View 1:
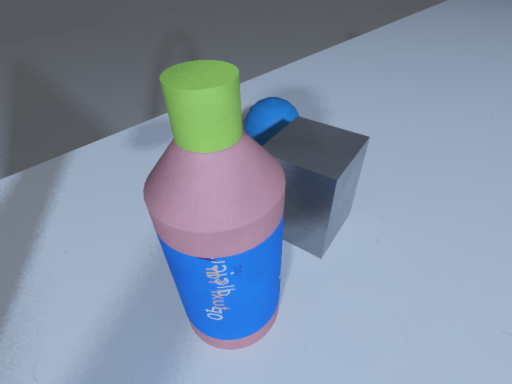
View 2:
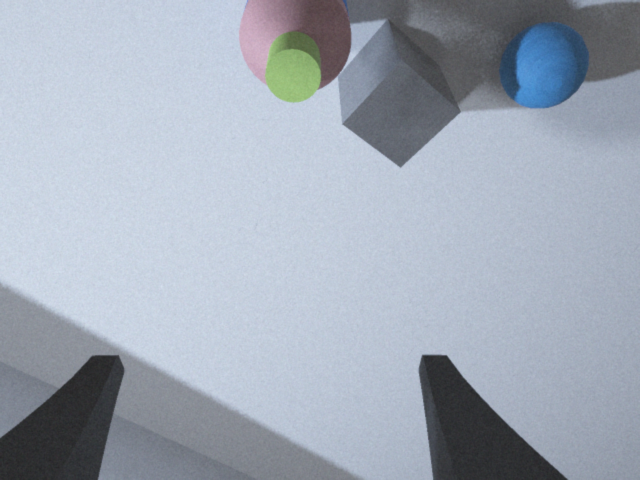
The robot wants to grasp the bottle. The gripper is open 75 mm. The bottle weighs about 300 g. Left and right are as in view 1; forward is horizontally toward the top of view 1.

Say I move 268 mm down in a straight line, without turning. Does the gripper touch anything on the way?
Yes.
